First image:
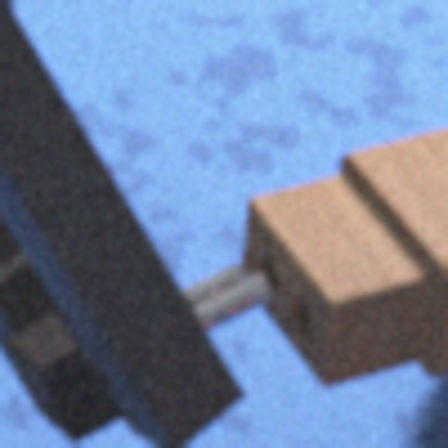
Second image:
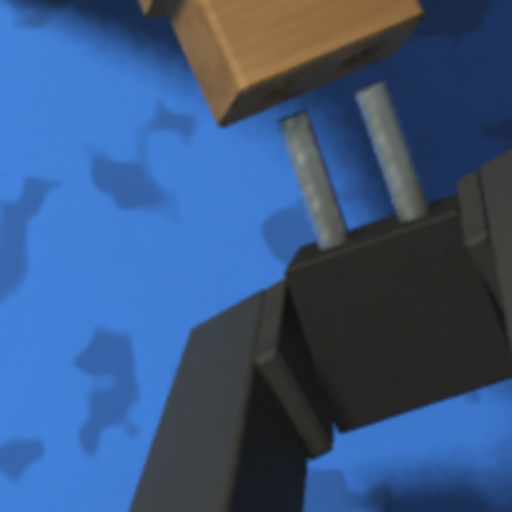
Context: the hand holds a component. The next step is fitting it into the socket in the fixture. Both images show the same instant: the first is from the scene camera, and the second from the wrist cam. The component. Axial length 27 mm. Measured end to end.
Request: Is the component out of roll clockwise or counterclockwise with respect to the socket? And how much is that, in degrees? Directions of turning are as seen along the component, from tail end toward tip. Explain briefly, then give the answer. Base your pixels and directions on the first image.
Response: Across its tip, its midline runs from [249, 268] to [260, 292]
Matched to the socket, that would run from [252, 271] to [257, 290]
So it's rolled about 30° counterclockwise
So: counterclockwise, 30°
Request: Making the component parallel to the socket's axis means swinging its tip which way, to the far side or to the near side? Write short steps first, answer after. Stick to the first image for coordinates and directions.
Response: If it were straight, the component would be seen about 67° from end-on
It's seen about 79° from end-on
Its tail end leans 79 - 67 = 12° to the far side, so its tip points to the near side
So: far side
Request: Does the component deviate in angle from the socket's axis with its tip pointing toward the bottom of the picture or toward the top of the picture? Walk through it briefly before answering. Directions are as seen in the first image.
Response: Tip at [254, 280]
20 mm back along its center line: [94, 362]
If it were straight, that would be at [91, 325]
The difference has a component of 36.7 px toward the bottom of the picture
At about 9.49 px/mm, that's 36.7 / 9.49 = 3.9 mm
Its tail end leans asin(3.9 / 20) = 11° that way, so its tip points toward the top of the picture
So: up
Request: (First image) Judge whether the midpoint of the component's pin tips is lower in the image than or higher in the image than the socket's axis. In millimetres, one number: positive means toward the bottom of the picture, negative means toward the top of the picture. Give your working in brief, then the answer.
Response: Tip at [254, 280], socket at [284, 293]
Gap along the axis ≈ 3.1 mm
Pushed straight in, it lands at [280, 273]
Its miss has a component of 19.9 px toward the top of the picture
Scale that way ≈ 9.33 px/mm
Offset = 19.9 / 9.33 = 2.1 mm
So: -2.1
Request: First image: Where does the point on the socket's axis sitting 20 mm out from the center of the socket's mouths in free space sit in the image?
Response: [121, 337]
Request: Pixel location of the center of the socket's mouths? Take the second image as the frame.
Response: [322, 73]
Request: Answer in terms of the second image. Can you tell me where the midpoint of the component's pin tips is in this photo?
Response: [331, 102]
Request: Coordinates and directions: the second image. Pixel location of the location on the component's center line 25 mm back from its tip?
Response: [423, 367]
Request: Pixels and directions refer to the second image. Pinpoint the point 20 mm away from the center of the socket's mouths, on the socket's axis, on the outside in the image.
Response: [418, 273]
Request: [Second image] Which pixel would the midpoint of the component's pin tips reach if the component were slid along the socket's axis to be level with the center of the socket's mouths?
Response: [316, 71]
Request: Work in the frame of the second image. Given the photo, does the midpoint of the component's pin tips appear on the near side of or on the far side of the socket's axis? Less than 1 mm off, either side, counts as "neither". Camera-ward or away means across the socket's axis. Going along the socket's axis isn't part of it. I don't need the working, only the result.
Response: near side
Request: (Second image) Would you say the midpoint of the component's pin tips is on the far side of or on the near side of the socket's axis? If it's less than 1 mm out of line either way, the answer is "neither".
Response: near side
